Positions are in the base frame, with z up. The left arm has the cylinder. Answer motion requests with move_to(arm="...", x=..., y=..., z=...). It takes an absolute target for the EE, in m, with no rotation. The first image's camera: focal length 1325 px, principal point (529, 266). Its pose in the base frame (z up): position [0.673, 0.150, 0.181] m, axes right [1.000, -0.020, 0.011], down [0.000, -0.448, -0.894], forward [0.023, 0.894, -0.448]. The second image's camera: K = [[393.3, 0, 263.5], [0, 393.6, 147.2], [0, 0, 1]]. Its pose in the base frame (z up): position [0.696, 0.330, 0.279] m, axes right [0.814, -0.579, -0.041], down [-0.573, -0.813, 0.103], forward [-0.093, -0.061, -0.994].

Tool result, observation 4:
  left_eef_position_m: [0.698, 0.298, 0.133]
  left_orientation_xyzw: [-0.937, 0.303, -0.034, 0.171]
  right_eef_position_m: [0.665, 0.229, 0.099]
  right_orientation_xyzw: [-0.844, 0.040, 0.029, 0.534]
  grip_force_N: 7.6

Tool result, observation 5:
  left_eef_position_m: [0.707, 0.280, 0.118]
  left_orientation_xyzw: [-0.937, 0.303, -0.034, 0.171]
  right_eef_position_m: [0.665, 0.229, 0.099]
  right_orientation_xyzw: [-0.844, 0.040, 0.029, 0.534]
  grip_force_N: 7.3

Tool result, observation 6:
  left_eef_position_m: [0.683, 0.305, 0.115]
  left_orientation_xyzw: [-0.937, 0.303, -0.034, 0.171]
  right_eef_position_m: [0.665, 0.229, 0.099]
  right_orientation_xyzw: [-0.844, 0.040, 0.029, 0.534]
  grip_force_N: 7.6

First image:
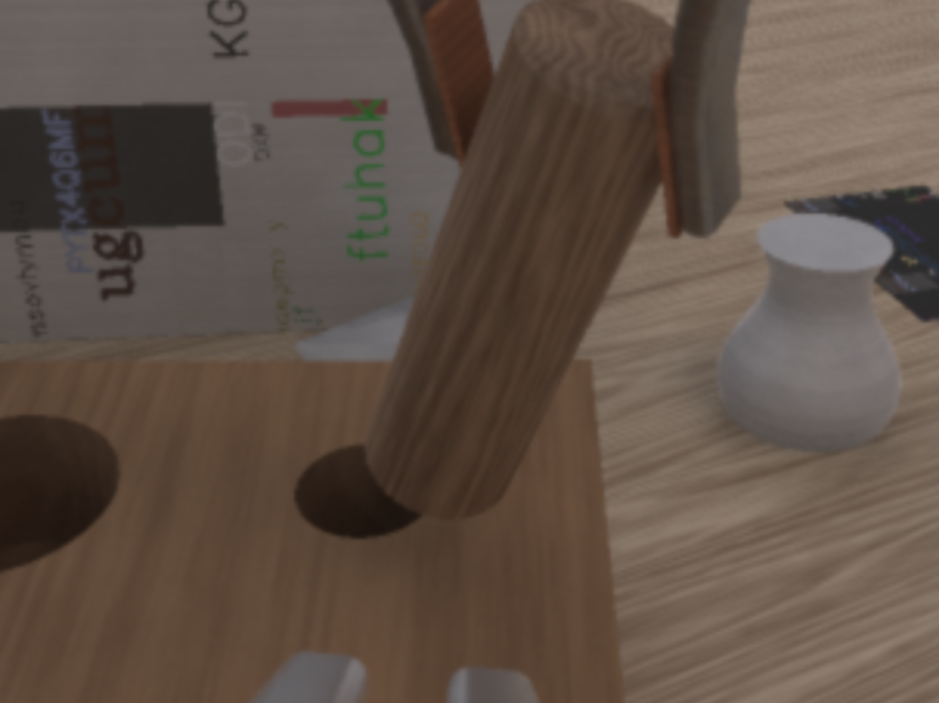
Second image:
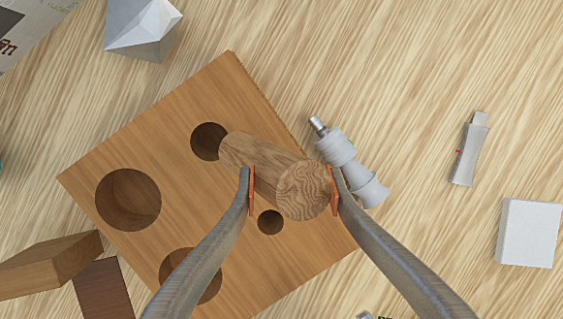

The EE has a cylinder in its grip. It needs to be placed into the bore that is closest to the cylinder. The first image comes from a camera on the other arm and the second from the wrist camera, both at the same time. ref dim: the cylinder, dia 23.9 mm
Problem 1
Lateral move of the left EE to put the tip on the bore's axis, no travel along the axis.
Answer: move_to(arm="left", x=0.670, y=0.317, z=0.116)
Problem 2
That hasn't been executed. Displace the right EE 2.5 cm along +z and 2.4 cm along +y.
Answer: move_to(arm="right", x=0.665, y=0.253, z=0.124)
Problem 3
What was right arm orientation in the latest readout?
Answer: [-0.844, 0.040, 0.029, 0.534]
